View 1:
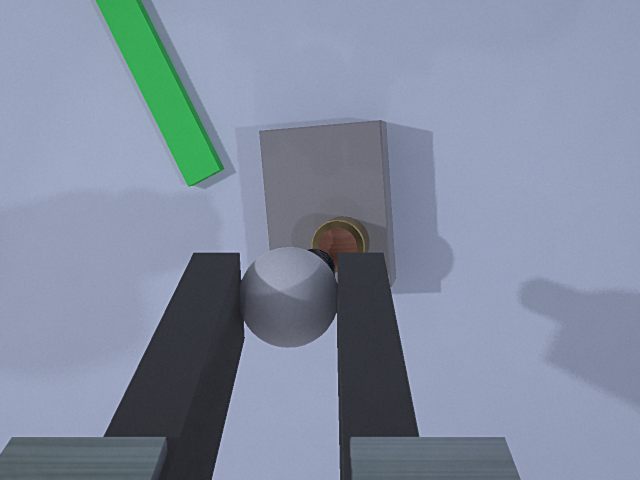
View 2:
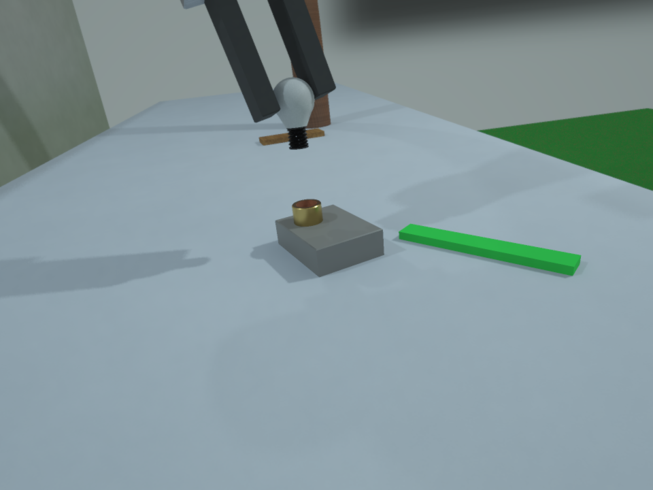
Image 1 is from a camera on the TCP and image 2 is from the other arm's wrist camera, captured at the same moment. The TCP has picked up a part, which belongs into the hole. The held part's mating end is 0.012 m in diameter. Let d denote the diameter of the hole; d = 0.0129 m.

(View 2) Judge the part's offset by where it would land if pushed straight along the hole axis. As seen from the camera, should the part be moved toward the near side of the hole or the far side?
near
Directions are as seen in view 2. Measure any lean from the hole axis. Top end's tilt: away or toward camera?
away
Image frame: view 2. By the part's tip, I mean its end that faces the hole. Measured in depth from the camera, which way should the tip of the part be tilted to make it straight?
Away from the camera
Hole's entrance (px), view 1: [337, 247]
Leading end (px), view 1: [315, 268]
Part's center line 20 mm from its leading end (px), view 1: [296, 289]
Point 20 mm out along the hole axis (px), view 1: [325, 257]
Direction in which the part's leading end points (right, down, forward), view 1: [0.22, -0.21, 0.95]
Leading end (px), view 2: [299, 148]
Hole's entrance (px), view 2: [306, 203]
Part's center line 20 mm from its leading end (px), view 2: [294, 112]
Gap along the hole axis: 33.6 mm
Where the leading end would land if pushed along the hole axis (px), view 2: [305, 203]
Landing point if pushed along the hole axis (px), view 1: [337, 249]
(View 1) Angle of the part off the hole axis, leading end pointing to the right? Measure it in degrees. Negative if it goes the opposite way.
1
